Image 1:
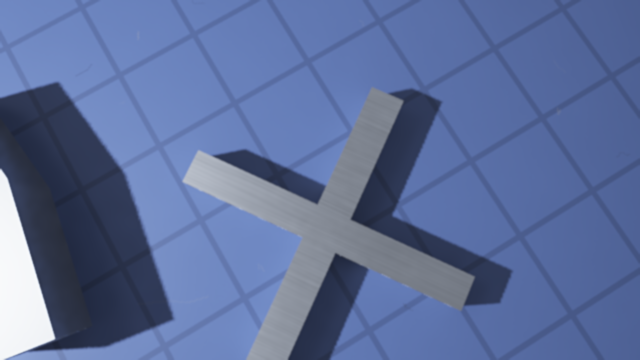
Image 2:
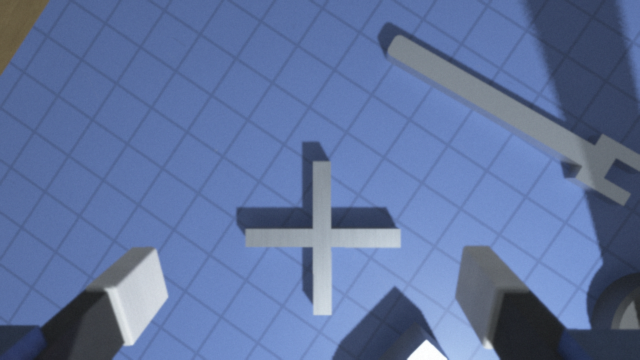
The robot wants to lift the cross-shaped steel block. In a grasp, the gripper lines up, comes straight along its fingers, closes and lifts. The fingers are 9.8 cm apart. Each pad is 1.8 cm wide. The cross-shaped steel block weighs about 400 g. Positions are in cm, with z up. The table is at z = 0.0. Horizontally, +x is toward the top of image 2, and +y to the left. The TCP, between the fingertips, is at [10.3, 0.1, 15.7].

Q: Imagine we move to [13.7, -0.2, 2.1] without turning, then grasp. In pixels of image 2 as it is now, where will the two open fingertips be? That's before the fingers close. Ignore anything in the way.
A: [264, 177] and [384, 175]

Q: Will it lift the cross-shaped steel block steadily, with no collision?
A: No.

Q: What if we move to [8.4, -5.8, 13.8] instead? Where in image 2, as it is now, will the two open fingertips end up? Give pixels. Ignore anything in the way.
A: [335, 305] and [592, 306]

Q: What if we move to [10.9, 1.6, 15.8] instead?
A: [116, 255] and [411, 254]

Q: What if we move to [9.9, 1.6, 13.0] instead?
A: [164, 261] and [391, 260]

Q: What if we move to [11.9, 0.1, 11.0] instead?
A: [217, 210] and [415, 208]

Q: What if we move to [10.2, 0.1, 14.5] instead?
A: [182, 264] and [443, 263]

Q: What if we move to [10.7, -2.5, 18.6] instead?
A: [197, 295] and [635, 296]

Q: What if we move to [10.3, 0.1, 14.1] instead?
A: [187, 259] and [439, 259]

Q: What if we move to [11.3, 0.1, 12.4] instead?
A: [204, 226] and [422, 224]
